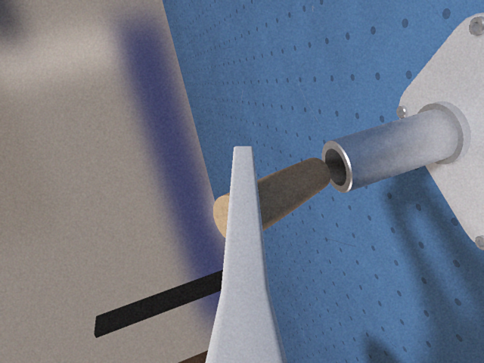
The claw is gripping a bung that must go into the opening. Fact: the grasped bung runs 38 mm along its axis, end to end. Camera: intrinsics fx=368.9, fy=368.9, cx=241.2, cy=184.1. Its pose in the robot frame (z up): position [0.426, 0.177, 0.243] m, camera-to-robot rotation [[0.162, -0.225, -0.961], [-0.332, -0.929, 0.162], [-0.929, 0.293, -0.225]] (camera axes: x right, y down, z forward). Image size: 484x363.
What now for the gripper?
Tilt the bung's back end 7 degrees toward the top of the picture and 30 degrees away from the viewer, pivoting on its tip. Then slide it straight in.
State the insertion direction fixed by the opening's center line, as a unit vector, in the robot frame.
[0.00, 0.00, -1.00]
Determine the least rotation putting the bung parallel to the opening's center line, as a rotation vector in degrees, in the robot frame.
[-11, -29, 0]
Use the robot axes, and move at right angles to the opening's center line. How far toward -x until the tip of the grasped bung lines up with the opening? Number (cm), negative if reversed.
-0.01
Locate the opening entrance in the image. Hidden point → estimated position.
[335, 167]
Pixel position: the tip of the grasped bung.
[315, 173]
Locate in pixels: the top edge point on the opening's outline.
[329, 148]
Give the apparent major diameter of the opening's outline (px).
39
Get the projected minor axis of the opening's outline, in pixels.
18
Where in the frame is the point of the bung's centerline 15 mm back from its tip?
[287, 189]
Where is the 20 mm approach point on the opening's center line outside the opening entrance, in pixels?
[276, 186]
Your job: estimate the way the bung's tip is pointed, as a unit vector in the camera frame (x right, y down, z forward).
[0.66, -0.31, 0.68]
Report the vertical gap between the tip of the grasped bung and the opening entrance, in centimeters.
0.69
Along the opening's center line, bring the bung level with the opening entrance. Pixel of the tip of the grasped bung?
[335, 167]
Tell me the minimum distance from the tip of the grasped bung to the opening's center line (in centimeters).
0.01
